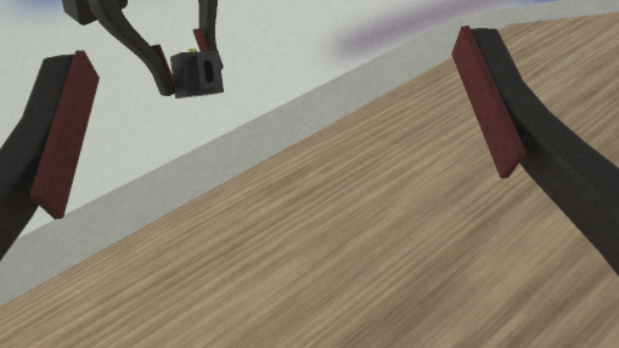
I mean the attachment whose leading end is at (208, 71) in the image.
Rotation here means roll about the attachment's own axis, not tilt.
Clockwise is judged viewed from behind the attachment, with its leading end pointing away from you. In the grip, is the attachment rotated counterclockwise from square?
Yes
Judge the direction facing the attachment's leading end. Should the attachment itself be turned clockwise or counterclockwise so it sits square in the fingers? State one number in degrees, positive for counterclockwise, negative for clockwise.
19
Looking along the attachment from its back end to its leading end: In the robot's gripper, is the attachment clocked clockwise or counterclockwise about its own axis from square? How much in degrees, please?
Counterclockwise, 19°
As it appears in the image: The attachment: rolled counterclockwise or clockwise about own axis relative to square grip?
Clockwise
